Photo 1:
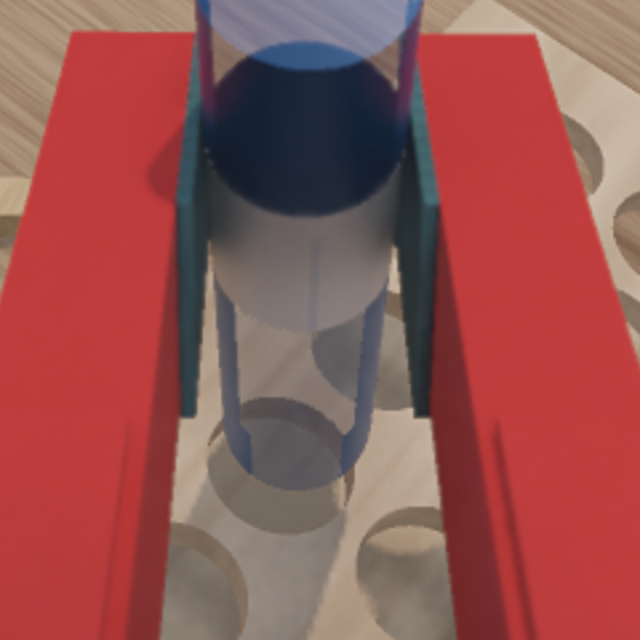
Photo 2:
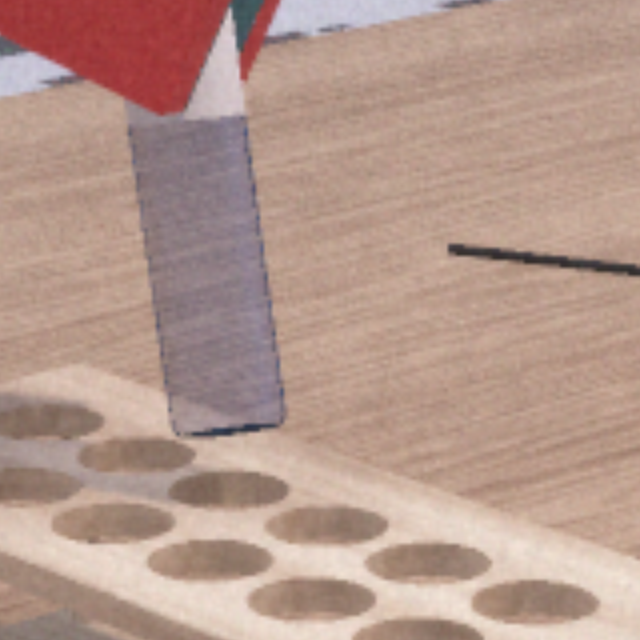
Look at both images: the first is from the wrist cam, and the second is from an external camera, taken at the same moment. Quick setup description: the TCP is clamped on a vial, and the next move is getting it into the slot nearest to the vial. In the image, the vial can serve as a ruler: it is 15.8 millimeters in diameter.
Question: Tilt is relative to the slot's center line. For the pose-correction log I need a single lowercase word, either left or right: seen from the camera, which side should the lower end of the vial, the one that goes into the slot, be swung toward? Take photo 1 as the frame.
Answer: left

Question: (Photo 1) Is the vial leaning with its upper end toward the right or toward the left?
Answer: Its upper end is leaning toward the left.

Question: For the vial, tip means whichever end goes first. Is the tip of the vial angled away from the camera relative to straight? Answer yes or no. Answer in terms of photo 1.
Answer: yes

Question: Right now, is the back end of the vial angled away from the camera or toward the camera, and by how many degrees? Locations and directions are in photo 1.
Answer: Toward the camera, 13 degrees
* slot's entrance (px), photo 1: (281, 463)
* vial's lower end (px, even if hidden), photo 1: (297, 421)
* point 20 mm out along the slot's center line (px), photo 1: (319, 368)
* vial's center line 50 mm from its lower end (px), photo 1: (303, 203)
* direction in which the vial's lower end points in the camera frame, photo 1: [-0.01, 0.55, 0.83]
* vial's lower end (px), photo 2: (230, 431)
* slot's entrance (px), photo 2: (229, 490)
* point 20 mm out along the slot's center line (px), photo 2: (224, 349)
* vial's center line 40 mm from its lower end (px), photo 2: (188, 133)
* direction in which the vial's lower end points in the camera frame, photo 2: [0.11, 0.97, 0.24]
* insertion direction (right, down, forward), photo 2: [-0.02, 0.90, 0.44]
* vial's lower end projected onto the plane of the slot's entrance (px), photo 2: (232, 490)
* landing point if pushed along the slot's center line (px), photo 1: (281, 460)

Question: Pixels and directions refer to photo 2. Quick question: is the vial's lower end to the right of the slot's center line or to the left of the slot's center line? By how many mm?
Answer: 0 mm
